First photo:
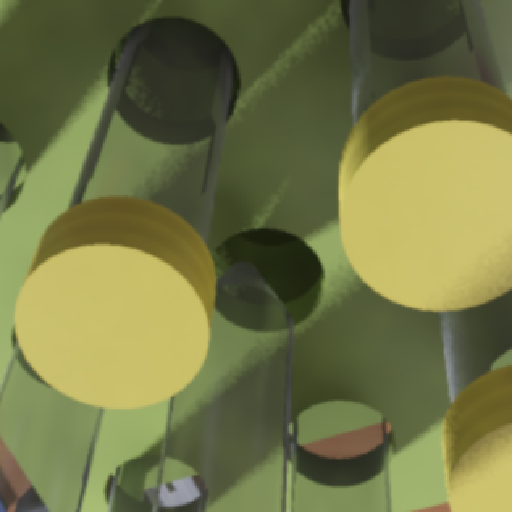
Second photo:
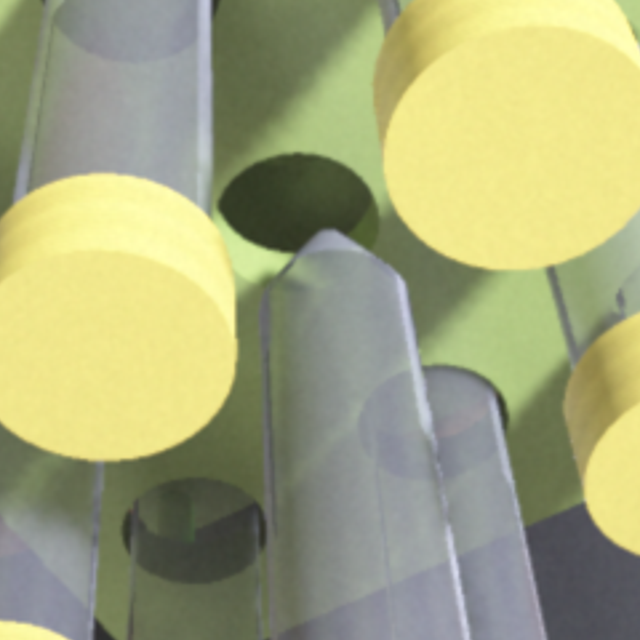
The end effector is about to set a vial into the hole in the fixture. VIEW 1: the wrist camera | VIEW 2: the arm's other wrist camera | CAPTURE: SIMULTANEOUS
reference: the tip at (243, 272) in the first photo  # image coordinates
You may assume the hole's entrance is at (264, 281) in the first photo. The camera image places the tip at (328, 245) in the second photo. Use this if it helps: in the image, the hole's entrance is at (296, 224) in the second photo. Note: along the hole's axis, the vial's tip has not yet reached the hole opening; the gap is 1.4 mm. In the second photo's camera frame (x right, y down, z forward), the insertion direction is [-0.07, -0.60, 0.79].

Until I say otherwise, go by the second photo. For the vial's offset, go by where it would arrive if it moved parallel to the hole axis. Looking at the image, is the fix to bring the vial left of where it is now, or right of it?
The fix is to bring it left.
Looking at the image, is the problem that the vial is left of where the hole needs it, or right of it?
It's right of it.
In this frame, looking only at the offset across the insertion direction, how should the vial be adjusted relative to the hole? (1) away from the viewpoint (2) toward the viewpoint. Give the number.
2
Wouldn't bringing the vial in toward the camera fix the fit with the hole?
Yes
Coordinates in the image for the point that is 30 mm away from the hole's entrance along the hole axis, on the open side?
(310, 403)
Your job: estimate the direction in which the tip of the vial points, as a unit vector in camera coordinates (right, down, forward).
[-0.07, -0.55, 0.83]
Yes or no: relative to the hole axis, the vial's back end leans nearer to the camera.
Yes
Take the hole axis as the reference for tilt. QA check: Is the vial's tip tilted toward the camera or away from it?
The tip is tilted 4° away from the camera.
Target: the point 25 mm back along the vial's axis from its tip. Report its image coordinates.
(342, 379)
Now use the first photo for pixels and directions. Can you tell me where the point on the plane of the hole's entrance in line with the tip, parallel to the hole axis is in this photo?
(244, 267)
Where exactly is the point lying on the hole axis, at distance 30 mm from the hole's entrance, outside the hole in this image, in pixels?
(255, 405)
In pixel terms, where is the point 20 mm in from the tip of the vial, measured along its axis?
(234, 359)
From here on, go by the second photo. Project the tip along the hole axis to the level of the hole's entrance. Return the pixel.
(327, 238)
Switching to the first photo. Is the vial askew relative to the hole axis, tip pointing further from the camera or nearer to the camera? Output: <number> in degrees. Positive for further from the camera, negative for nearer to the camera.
-4
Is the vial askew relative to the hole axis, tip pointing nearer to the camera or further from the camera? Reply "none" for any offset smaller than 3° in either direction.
Nearer
